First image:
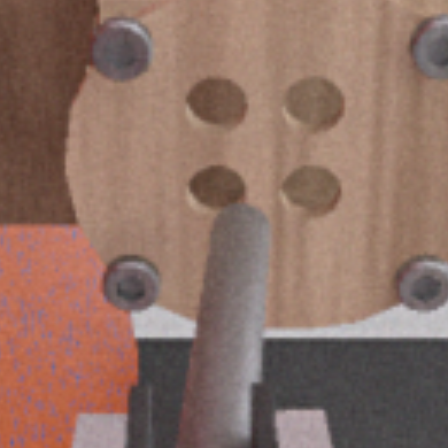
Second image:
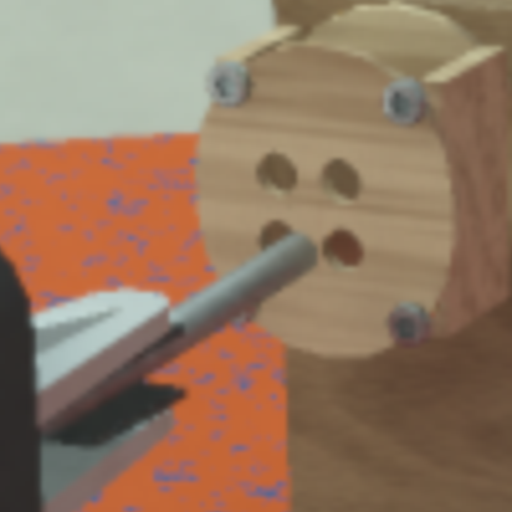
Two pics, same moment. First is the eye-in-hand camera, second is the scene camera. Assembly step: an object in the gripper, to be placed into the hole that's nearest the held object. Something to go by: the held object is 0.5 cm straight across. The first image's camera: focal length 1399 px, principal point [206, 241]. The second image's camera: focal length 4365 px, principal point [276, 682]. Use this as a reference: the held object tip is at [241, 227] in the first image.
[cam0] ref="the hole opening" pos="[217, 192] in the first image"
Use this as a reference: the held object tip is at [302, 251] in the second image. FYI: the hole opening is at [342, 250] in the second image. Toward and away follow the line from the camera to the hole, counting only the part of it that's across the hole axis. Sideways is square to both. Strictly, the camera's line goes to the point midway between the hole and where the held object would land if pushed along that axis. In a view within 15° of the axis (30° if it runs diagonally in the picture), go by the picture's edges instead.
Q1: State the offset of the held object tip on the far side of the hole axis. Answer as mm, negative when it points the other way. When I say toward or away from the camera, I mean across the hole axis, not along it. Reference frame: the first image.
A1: -1

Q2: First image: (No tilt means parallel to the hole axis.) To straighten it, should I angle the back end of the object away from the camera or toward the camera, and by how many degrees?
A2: Away from the camera, 3.0 degrees

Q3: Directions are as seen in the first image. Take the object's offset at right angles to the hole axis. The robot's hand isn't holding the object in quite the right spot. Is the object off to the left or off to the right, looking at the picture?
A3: It's off to the right.

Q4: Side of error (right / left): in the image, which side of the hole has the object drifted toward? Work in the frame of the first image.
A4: Right

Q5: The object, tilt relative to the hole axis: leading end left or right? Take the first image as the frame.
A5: Right

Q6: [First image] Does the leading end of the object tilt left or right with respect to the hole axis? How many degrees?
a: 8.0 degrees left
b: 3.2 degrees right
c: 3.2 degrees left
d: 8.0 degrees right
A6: b

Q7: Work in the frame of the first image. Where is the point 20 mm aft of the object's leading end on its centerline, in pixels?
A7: [227, 347]

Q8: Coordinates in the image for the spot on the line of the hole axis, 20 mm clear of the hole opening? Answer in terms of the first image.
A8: [214, 310]

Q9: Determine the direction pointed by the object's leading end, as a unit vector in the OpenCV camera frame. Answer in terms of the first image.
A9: [0.07, -0.44, 0.90]

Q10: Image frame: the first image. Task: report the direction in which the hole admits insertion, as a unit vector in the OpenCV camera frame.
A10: [0.02, -0.48, 0.88]

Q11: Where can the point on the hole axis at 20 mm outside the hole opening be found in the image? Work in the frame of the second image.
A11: [263, 298]

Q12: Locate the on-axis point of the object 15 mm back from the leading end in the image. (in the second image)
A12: [236, 293]

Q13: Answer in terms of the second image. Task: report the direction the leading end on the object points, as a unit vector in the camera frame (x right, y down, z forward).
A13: [0.51, -0.40, 0.76]

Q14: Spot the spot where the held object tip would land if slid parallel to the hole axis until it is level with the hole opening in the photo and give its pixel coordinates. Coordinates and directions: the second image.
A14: [334, 232]

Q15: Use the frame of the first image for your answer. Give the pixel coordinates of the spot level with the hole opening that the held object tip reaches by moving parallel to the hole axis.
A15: [241, 183]
